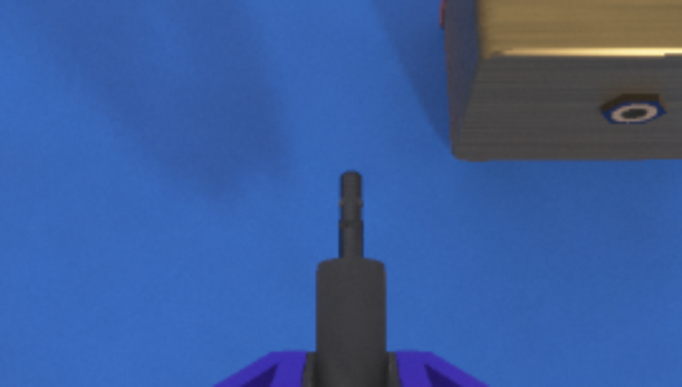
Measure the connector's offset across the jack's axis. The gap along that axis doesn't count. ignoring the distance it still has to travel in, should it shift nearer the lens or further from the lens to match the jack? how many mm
further from the lens, 11 mm
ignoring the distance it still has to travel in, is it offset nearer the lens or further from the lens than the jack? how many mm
nearer the lens, 11 mm
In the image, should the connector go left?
No
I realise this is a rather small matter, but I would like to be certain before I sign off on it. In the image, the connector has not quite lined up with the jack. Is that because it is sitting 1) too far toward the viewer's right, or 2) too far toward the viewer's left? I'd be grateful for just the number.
2
